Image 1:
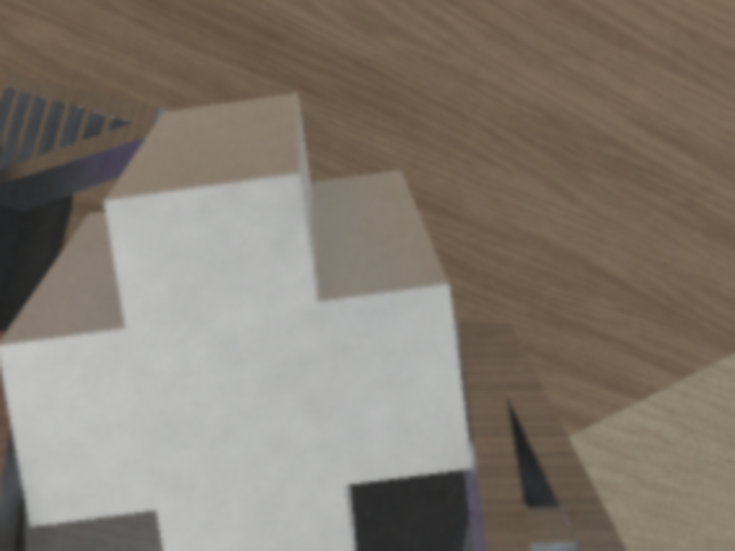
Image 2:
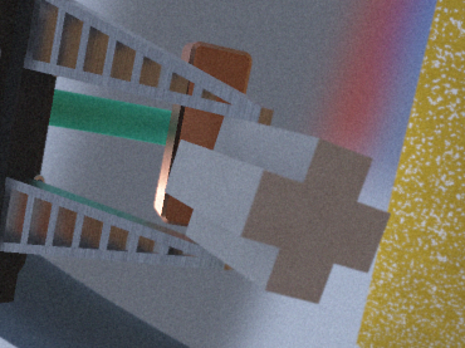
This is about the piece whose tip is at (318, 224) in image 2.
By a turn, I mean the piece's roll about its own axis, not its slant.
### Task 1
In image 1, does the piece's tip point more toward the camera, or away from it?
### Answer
Away
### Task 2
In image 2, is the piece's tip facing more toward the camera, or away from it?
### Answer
Toward
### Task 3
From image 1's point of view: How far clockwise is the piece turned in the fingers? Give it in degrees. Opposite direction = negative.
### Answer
-6.4
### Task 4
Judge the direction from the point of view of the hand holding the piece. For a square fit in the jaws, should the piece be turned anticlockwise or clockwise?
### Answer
Clockwise
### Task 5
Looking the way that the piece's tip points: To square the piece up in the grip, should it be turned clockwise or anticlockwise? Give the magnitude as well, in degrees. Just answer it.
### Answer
Clockwise, 6.4°
